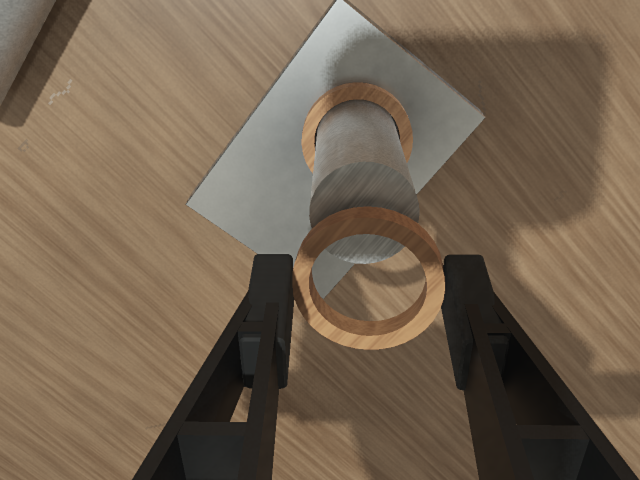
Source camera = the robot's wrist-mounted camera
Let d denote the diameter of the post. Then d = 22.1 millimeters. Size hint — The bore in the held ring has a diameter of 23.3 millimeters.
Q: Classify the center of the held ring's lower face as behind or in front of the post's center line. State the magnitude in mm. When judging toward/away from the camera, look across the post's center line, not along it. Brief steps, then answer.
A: Leading end at (368,273), post at (364,214)
Gap along the axis ≈ 2.6 mm
Pushed straight on, it lands at (368,267)
Its miss has a component of 53.3 px away from the viewer
Scale that way ≈ 4.46 px/mm
Offset = 53.3 / 4.46 = 12.0 mm
So: Behind, 12.0 mm

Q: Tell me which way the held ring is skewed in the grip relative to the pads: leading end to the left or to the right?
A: Right

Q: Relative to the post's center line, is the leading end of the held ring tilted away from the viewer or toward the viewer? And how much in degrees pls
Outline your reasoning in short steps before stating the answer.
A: Leading end at (368,273)
10 mm back along its center line: (366,299)
If it were straight, that would be at (370,297)
The difference has a component of 1.6 px away from the viewer
At about 4.59 px/mm, that's 1.6 / 4.59 = 0.3 mm
Its back end leans asin(0.3 / 10) = 2° that way, so its leading end points toward the viewer
So: Toward, 2°

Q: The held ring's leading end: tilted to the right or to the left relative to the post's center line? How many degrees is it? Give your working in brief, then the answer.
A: Leading end at (368,273)
10 mm back along its center line: (366,299)
If it were straight, that would be at (370,297)
The difference has a component of 4.7 px to the left
At about 5.27 px/mm, that's 4.7 / 5.27 = 0.9 mm
Its back end leans asin(0.9 / 10) = 5° that way, so its leading end points to the right
So: Right, 5°
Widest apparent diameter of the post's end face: 110 px
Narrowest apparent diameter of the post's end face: 101 px
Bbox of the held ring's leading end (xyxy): [295, 206, 443, 334]
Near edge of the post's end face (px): (359,162)
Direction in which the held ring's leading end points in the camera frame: [0.11, -0.45, 0.89]
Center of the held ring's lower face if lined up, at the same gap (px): (364,219)
